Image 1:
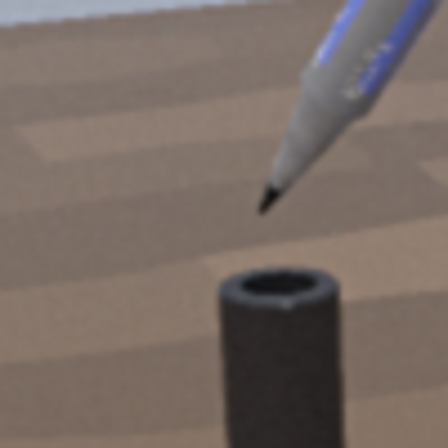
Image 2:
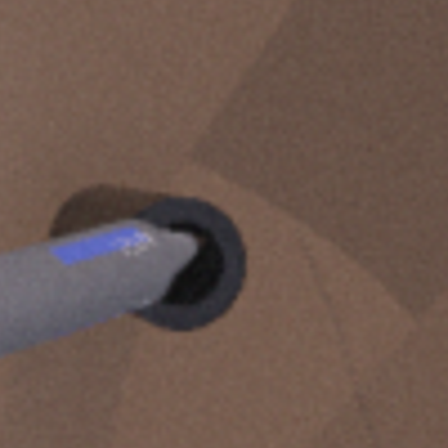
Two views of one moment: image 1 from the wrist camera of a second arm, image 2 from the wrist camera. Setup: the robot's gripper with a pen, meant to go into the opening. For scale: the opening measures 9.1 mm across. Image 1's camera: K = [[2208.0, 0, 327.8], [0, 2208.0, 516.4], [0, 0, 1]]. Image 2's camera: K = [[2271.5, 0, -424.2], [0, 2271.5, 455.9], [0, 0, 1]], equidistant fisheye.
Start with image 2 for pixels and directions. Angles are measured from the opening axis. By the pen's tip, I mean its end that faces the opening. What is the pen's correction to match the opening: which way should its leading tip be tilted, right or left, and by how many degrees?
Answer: Left, 35 degrees
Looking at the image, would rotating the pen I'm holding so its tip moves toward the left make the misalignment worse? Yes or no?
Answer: No
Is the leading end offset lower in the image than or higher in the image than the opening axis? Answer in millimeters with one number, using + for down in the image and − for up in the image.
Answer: -3
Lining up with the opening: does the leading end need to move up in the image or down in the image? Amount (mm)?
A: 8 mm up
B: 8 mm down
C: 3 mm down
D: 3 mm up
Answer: C
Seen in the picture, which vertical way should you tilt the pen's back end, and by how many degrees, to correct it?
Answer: Up, 5°
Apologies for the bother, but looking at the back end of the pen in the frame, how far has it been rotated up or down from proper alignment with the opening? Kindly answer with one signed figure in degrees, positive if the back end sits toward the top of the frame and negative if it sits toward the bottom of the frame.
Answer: -5°
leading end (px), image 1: (260, 212)
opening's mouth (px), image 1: (278, 283)
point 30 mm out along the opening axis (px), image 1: (266, 21)
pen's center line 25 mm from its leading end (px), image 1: (371, 37)
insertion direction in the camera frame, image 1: [0.03, 0.91, 0.40]
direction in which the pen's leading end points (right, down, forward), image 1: [-0.49, 0.66, 0.57]
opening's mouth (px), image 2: (182, 264)
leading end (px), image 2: (201, 241)
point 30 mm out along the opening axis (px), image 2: (248, 284)
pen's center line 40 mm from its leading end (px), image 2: (26, 297)
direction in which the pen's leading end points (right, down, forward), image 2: [0.61, -0.20, 0.76]
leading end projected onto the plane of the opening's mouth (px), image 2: (182, 237)
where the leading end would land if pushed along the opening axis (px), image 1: (264, 290)
